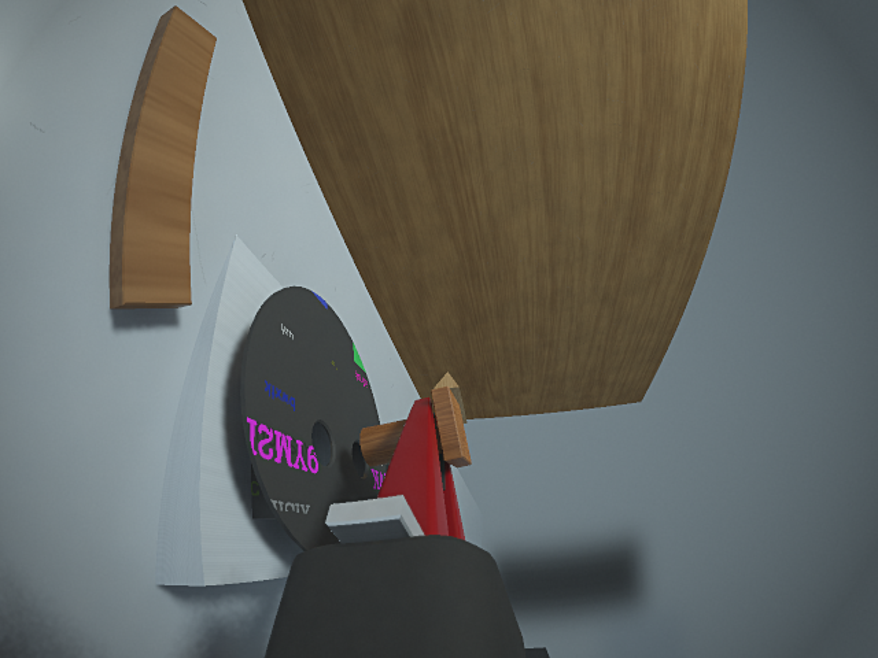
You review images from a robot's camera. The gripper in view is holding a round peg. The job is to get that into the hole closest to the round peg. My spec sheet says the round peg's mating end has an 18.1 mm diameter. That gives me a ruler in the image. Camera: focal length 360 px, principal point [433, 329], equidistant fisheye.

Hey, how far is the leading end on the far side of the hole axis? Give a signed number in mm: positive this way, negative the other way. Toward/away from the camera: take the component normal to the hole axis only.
12.1
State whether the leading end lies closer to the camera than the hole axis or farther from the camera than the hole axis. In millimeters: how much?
farther, 12.1 mm
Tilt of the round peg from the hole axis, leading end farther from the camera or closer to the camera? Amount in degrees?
0°
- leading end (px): [368, 447]
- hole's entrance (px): [324, 443]
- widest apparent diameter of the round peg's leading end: 40 px
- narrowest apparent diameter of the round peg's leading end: 14 px
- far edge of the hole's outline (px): [333, 442]
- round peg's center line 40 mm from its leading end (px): [455, 429]
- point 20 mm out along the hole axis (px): [366, 436]
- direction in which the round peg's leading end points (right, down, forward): [-0.96, 0.25, 0.11]
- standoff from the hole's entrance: 15.3 mm
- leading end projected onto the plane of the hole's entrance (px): [338, 452]
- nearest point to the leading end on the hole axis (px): [356, 438]
